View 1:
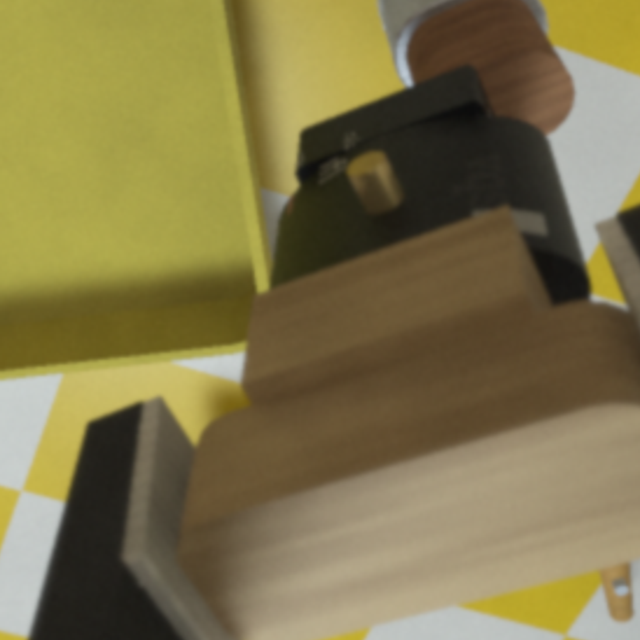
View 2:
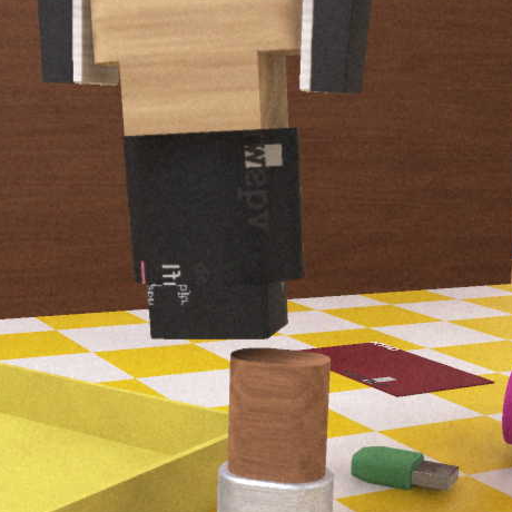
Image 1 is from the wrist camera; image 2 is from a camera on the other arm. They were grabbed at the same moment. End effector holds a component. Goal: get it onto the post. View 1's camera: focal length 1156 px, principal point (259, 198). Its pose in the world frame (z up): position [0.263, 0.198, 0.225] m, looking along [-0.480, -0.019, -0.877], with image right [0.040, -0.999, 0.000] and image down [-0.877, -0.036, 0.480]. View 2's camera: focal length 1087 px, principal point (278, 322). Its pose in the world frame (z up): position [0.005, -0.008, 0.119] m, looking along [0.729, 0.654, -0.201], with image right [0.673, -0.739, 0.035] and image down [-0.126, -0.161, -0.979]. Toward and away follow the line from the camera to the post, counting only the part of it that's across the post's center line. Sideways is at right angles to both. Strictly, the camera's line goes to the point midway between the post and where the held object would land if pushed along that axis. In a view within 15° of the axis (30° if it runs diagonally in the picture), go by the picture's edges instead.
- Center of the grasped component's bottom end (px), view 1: (408, 151)
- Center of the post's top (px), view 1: (499, 109)
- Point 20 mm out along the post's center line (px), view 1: (525, 167)
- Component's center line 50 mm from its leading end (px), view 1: (419, 349)
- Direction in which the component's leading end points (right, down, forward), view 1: [0.08, -0.50, 0.86]
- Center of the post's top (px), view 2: (280, 356)
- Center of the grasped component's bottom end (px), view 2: (220, 331)
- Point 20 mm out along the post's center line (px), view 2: (283, 272)
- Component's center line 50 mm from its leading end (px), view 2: (208, 118)
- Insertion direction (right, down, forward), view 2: [-0.04, 0.98, 0.20]
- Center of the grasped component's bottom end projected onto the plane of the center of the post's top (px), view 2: (220, 349)
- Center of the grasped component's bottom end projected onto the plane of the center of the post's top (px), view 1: (405, 138)
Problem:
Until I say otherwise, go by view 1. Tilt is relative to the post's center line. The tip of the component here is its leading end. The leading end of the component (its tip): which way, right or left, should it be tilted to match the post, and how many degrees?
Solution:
Left, 5°
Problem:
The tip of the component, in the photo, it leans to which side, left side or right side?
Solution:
right
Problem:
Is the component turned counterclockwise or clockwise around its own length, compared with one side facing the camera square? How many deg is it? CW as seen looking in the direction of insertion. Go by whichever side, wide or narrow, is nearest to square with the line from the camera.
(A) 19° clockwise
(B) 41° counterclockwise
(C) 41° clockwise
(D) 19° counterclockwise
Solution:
D
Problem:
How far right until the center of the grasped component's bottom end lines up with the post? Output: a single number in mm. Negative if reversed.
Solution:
15.3
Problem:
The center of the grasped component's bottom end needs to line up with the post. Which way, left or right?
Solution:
Right
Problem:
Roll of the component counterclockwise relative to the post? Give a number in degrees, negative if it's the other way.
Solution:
0
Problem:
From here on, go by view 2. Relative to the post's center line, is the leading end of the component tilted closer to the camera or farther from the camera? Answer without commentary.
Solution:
Closer
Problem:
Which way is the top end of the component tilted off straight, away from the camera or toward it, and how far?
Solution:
Away from the camera, 2 degrees
